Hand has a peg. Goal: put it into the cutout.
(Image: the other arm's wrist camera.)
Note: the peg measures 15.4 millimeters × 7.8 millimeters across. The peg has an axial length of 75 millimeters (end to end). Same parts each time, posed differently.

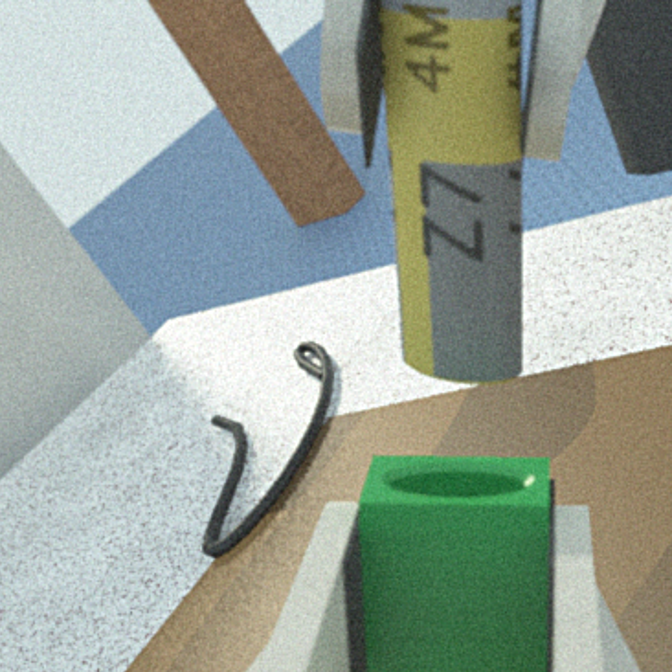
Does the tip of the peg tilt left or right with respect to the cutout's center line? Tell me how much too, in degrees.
Right, 1 degree
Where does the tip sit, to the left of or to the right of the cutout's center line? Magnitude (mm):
Right, 0.8 mm
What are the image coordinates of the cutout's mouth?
(457, 479)
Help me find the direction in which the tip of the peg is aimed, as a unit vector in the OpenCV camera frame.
[-0.01, 0.79, 0.61]

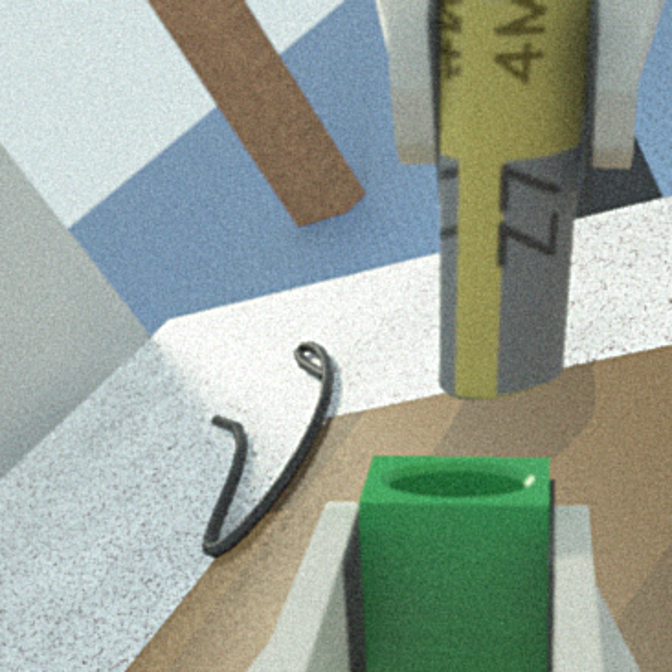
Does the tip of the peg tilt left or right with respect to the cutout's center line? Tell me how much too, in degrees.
Left, 2 degrees
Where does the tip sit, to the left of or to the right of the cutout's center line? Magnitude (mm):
Right, 5.2 mm
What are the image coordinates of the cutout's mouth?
(457, 479)
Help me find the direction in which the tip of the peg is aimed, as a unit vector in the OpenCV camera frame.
[-0.06, 0.79, 0.61]

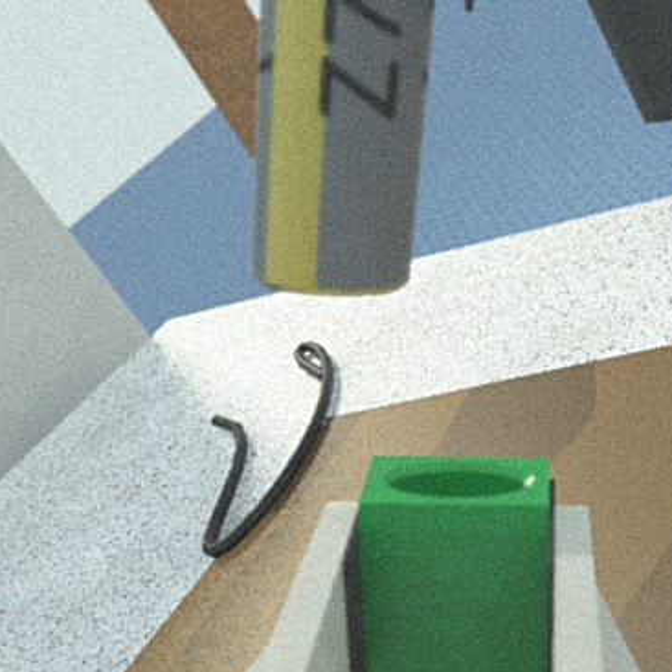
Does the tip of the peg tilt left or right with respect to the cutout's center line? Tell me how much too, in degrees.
Left, 7 degrees
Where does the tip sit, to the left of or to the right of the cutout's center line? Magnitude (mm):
Left, 12.5 mm
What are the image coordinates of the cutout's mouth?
(457, 479)
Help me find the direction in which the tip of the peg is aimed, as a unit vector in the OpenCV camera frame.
[-0.14, 0.88, 0.46]

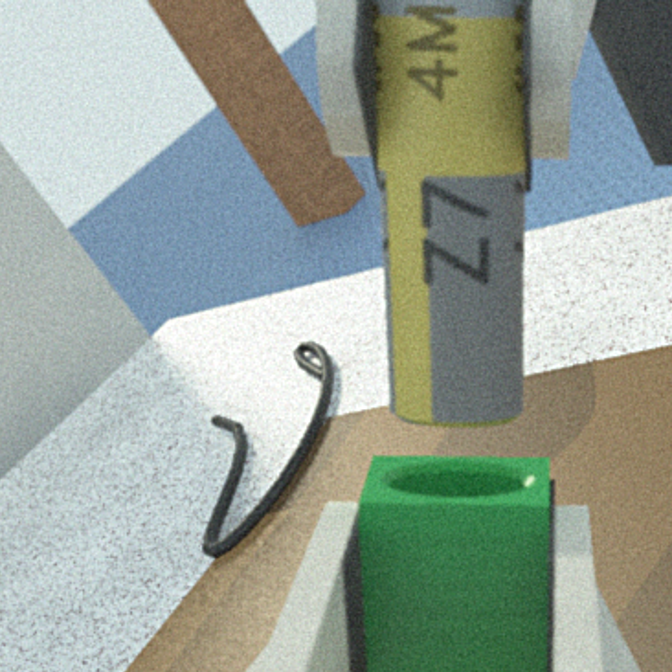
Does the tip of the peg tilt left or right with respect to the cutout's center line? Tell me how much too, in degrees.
0 degrees
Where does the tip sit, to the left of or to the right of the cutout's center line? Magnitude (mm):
0.0 mm
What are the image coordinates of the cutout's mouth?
(457, 479)
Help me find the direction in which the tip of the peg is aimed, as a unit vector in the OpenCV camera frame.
[-0.02, 0.89, 0.45]

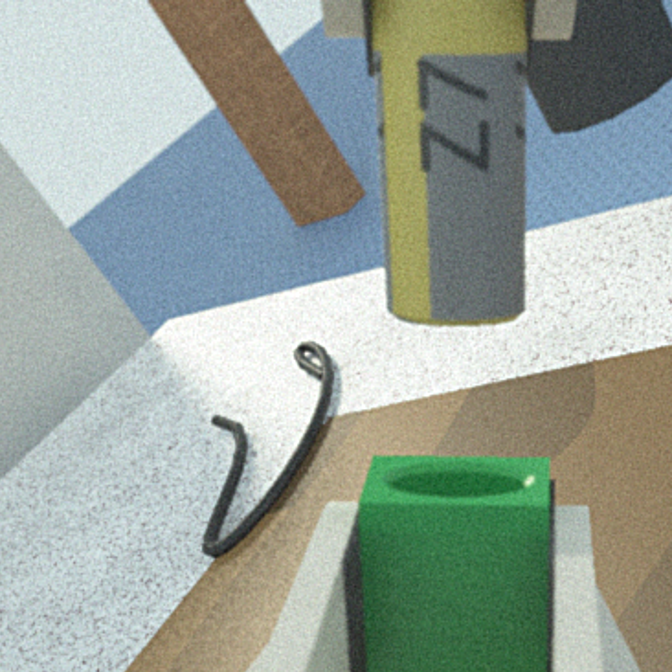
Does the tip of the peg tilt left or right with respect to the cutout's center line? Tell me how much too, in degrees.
0 degrees
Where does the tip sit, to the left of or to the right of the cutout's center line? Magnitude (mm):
Right, 0.1 mm
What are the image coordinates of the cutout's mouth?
(457, 479)
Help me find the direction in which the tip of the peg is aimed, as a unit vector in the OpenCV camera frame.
[-0.01, 0.89, 0.46]

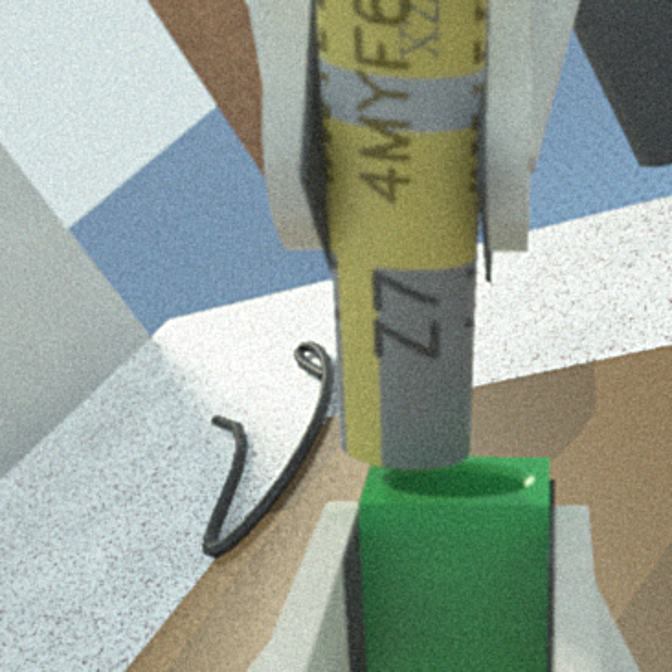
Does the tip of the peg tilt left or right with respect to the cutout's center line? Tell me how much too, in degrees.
Left, 2 degrees
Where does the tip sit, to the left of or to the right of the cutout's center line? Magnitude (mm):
Left, 6.0 mm
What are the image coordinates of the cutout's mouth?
(457, 479)
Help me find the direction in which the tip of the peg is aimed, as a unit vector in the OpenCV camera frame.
[-0.07, 0.71, 0.70]

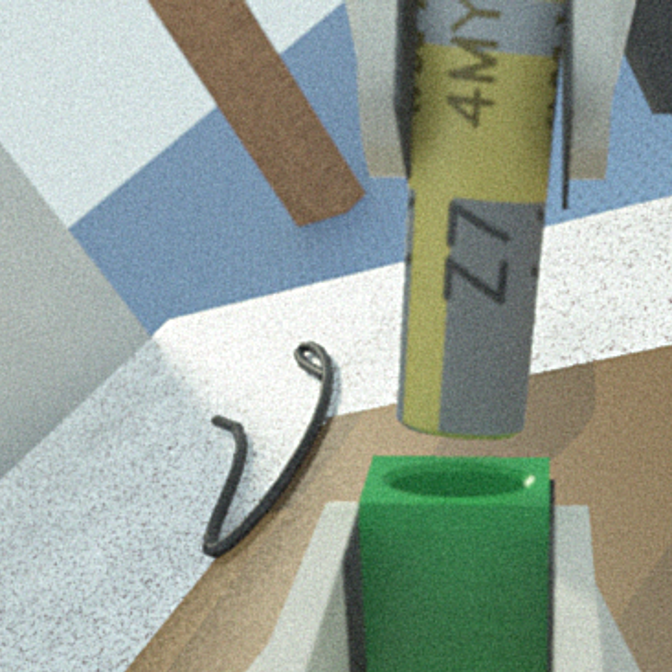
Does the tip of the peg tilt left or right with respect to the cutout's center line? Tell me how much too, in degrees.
Left, 5 degrees
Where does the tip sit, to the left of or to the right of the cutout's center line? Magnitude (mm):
Right, 0.3 mm
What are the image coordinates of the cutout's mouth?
(457, 479)
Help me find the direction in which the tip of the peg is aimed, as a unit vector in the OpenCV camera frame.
[-0.10, 0.90, 0.43]

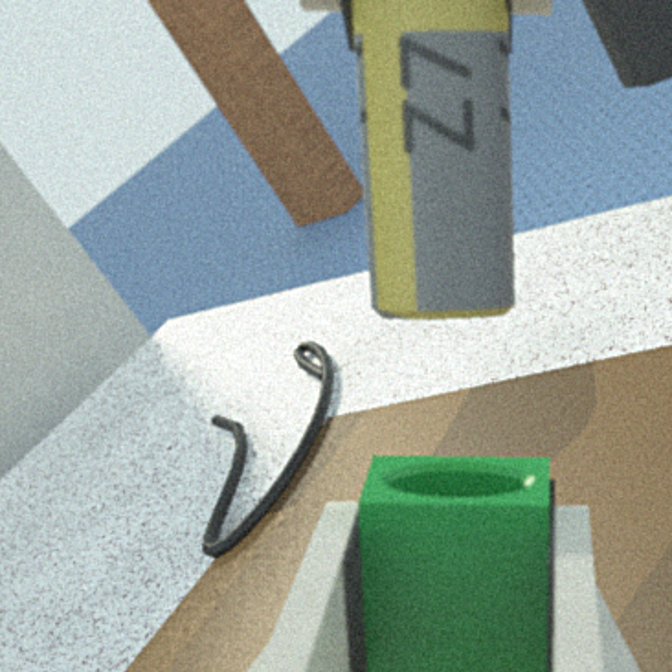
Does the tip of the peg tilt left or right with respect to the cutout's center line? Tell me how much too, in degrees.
Right, 1 degree
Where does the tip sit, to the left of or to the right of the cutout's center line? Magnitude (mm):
Left, 1.2 mm
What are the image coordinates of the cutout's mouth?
(457, 479)
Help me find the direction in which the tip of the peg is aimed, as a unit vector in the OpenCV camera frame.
[0.02, 0.95, 0.30]
